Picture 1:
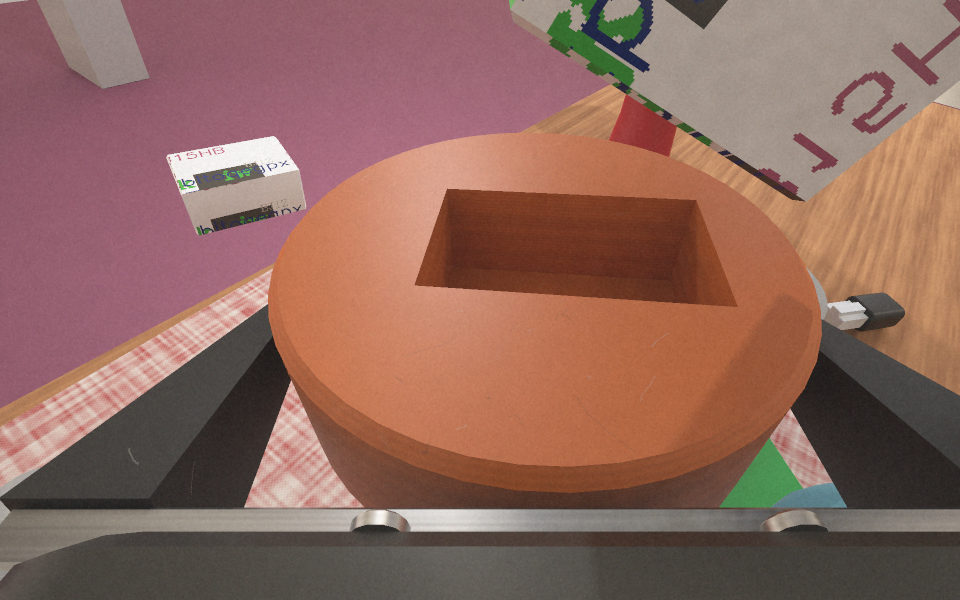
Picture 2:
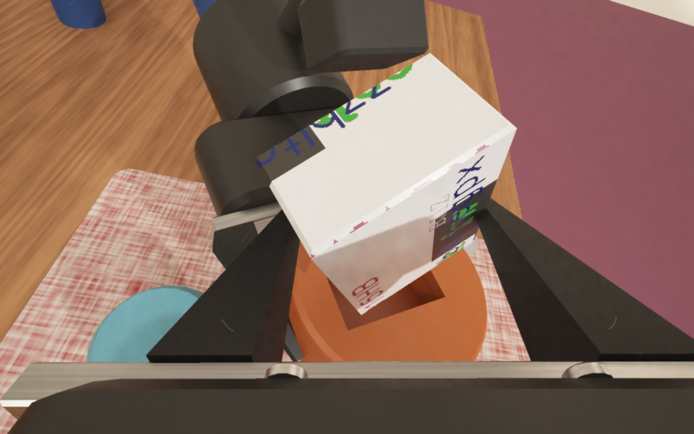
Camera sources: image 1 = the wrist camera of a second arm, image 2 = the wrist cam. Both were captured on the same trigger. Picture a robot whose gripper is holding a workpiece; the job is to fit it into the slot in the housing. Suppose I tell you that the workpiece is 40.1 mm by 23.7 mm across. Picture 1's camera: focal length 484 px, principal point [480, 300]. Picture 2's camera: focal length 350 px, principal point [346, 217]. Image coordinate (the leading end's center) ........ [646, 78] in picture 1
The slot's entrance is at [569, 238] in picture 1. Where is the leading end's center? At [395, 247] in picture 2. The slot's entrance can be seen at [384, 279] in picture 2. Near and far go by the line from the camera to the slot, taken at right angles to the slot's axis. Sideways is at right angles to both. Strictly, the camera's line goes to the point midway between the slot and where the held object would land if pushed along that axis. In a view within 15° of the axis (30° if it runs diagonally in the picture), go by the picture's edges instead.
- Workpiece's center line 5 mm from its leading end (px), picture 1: [677, 38]
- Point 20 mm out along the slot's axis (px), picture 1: [586, 108]
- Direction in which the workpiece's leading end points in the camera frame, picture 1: [-0.49, 0.60, 0.63]
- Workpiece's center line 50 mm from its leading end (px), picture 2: [379, 156]
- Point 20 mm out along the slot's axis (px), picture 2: [407, 252]
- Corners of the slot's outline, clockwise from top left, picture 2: [319, 260], [413, 239], [445, 297], [347, 330]
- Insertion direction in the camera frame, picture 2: [-0.30, 0.57, 0.76]
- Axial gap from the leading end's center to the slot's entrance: 24.1 mm
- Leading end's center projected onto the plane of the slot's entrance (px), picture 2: [368, 280]
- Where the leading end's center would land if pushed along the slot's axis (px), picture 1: [612, 244]
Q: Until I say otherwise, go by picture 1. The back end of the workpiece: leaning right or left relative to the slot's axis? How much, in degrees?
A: Right, 30°
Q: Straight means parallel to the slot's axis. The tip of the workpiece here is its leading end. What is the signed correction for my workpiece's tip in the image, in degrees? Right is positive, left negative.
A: 30°
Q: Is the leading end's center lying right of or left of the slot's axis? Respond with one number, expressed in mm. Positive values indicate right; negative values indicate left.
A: 6.5
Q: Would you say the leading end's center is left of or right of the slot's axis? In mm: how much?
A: Right, 6.5 mm
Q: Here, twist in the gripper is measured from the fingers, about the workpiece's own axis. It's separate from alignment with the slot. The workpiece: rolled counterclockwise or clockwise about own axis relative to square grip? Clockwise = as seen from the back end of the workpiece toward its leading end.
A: Counterclockwise
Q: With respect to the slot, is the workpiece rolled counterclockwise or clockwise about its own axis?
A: Counterclockwise
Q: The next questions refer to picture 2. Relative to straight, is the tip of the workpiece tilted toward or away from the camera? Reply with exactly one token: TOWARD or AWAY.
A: AWAY
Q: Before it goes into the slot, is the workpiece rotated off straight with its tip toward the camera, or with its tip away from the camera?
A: It's rotated with its tip away from the camera.
